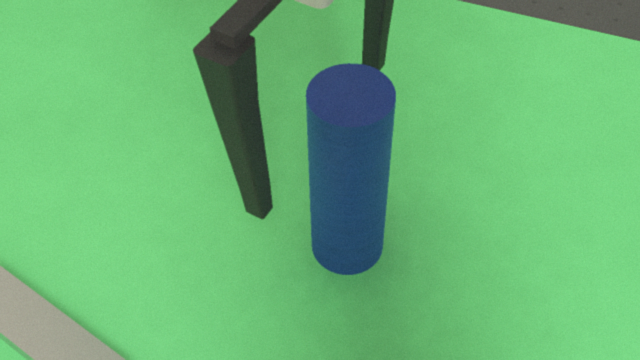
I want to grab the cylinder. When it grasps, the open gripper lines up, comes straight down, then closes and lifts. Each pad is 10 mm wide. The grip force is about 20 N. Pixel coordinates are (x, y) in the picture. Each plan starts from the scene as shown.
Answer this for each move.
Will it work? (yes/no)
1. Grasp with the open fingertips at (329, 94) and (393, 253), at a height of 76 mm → yes
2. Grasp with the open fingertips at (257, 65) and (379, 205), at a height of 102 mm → no
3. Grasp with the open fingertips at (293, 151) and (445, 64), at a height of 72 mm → no
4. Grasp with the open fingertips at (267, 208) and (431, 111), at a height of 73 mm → yes
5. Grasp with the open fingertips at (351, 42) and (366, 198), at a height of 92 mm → yes
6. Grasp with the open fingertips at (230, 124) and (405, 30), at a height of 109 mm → no
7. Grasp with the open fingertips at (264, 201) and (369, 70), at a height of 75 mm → no
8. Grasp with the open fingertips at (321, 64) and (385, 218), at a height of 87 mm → yes
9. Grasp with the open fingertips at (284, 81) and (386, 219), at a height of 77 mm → yes
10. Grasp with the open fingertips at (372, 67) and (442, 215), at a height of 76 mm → no
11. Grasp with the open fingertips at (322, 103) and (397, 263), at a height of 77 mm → yes
